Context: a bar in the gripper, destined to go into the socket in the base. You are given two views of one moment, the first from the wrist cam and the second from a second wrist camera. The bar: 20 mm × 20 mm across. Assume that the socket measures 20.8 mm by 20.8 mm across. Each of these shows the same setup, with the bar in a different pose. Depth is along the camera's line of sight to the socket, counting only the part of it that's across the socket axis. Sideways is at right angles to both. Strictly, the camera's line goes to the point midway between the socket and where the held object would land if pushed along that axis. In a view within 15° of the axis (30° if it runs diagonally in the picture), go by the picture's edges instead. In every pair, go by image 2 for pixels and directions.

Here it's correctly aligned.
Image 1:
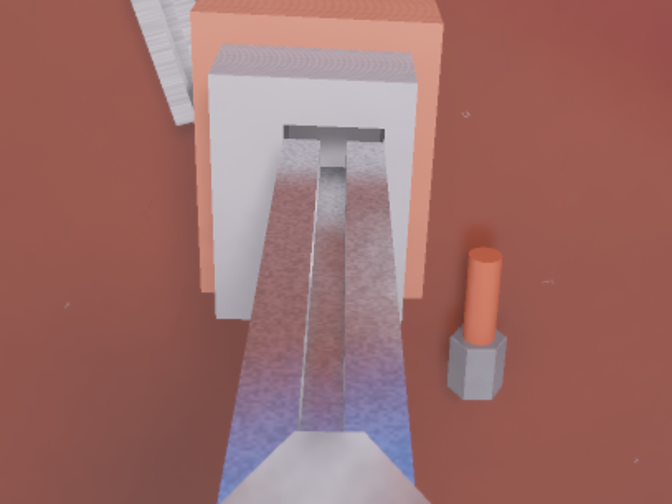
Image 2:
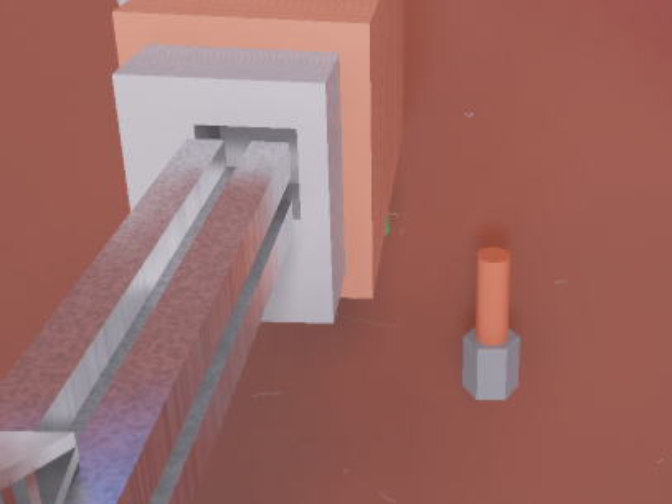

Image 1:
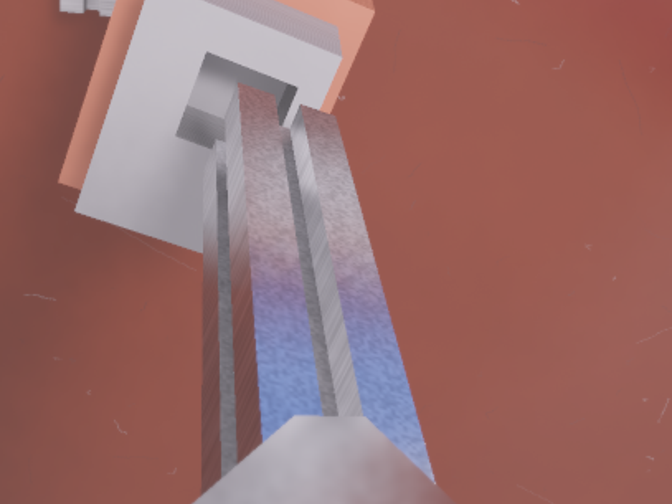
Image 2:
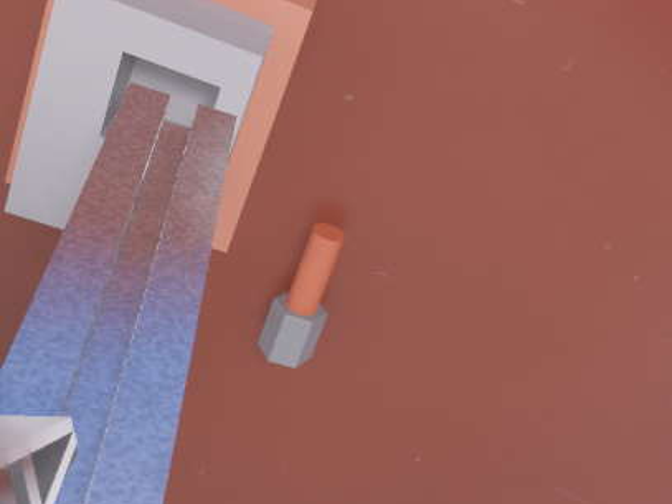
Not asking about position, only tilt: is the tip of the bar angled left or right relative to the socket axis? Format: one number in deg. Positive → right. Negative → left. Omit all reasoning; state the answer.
-5

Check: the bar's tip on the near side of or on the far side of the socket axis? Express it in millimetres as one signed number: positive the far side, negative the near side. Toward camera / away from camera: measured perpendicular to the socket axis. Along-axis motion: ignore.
-6.2

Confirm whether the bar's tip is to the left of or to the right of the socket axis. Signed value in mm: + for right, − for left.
5.0

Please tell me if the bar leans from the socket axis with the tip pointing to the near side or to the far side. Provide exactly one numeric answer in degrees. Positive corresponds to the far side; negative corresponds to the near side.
0

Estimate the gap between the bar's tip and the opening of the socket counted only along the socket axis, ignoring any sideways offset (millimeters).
23.3

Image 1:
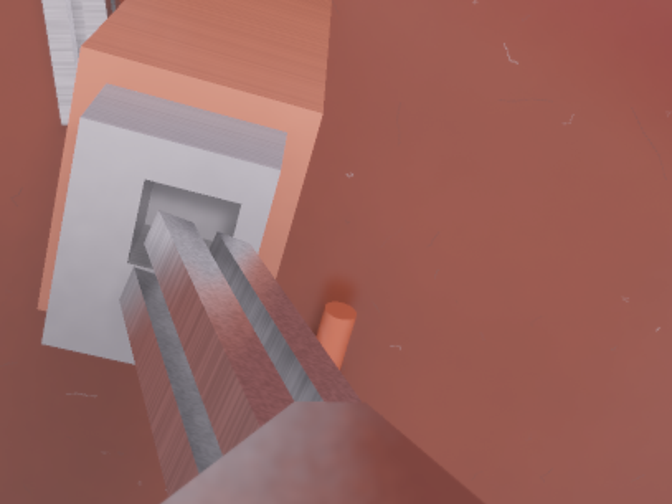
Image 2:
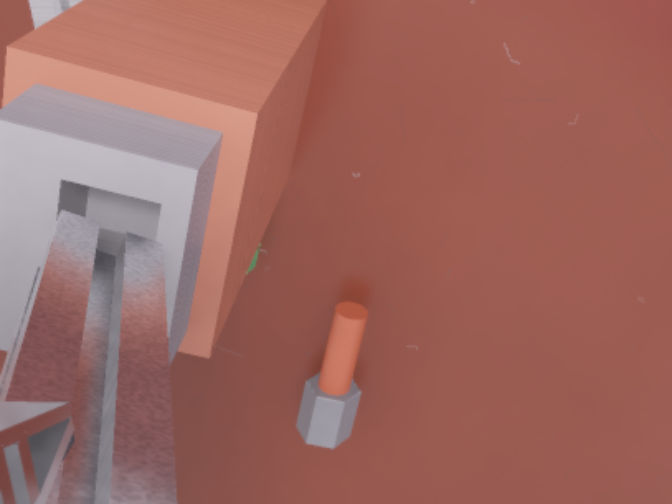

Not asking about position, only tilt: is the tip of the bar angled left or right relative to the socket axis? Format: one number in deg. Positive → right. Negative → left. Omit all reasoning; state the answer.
-8

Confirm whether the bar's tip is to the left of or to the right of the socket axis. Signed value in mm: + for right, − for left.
2.7

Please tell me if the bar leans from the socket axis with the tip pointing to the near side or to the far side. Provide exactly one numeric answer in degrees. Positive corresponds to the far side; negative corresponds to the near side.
18

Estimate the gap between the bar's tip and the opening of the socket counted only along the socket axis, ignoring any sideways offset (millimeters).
15.1

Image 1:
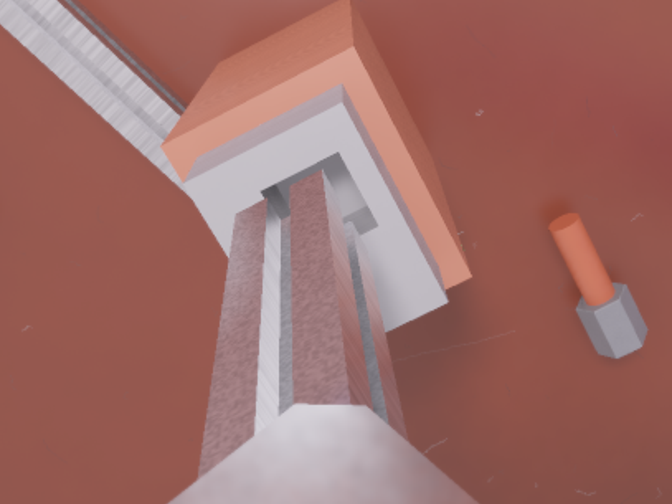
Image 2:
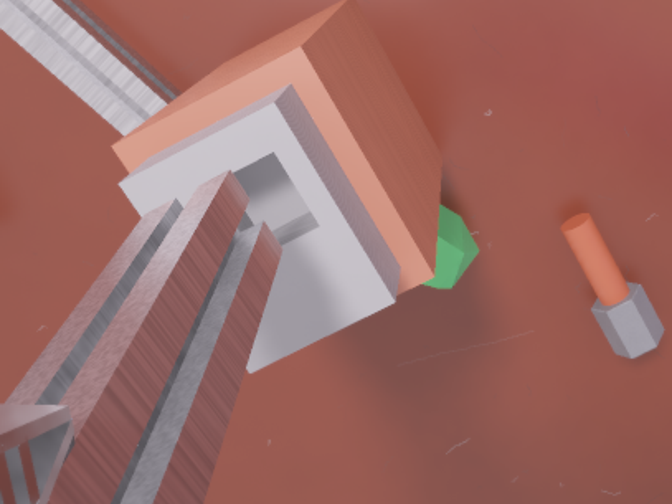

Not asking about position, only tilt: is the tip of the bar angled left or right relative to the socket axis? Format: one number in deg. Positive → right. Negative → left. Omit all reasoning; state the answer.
-3

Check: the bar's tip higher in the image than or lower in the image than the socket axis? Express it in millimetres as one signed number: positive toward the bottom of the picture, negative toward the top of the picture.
-4.6

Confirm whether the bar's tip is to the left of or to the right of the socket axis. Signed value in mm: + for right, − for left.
-2.9

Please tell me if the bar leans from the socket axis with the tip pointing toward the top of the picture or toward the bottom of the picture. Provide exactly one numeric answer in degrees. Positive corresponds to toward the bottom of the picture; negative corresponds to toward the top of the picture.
-1

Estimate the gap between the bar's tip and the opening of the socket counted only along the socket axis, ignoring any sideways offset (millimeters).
28.8
